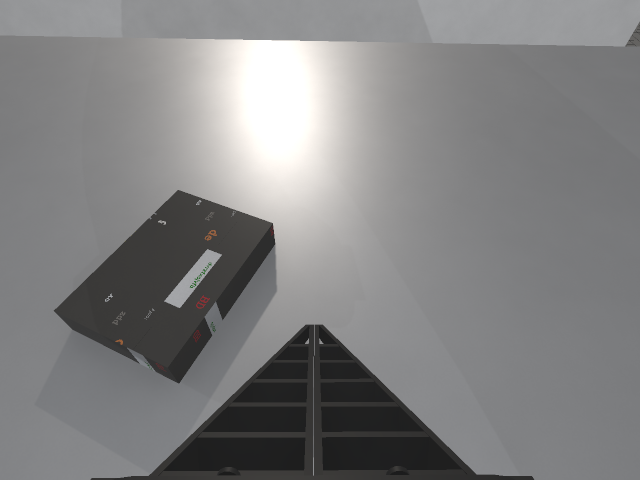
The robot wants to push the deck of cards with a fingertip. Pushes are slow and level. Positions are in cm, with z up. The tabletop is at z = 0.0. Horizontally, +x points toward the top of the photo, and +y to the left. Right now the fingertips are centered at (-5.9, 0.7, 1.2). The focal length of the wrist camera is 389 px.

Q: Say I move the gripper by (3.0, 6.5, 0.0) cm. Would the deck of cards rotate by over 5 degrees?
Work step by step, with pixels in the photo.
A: The push goes from (314, 330) to (182, 273).
In the photo, it goes mostly left.
The center of mass is at (178, 273). Projected to the push's height, it's at (176, 269).
The push's line passes through the center of mass.
Pushing left, through the center of mass, slides it with almost no turn.
Answer: No.
